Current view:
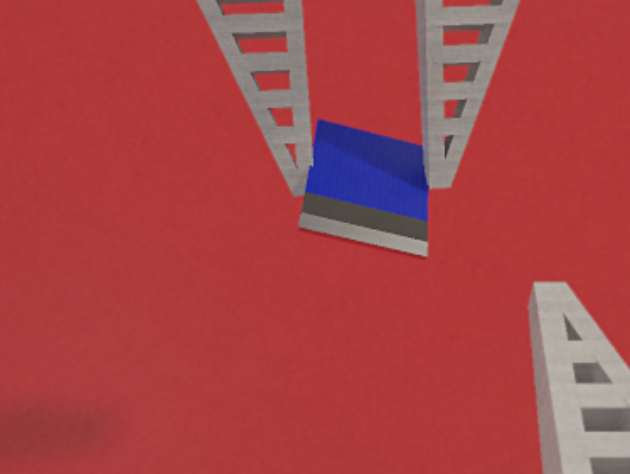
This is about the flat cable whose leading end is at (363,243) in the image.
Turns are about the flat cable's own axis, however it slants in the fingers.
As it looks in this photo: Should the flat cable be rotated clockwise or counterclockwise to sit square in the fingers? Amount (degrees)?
Counterclockwise, 15°

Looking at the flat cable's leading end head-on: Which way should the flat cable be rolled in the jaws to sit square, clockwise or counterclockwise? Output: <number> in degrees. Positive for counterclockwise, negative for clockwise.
+15

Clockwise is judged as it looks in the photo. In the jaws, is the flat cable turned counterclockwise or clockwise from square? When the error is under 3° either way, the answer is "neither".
Clockwise
